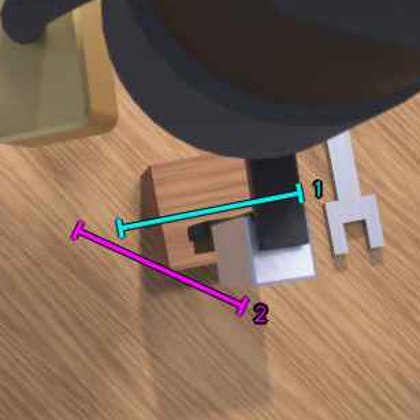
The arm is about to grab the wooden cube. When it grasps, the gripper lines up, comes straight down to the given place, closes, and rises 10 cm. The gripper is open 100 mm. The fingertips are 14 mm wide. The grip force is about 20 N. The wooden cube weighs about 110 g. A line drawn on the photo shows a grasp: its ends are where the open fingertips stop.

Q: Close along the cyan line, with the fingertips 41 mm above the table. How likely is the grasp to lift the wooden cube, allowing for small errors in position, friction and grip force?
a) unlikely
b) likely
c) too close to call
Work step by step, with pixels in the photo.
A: Open fingertips: (120, 228) and (299, 193)
Way in: clear.
The fingers overlap it by 16 mm from their tips.
Width at the pads: 56 mm
Once gripped, the pads press on it head-on.
Weight: about 110 g
Center of mass: (205, 211), 1 mm horizontally from the middle of where it's gripped
The pads can hold that.
Answer: b
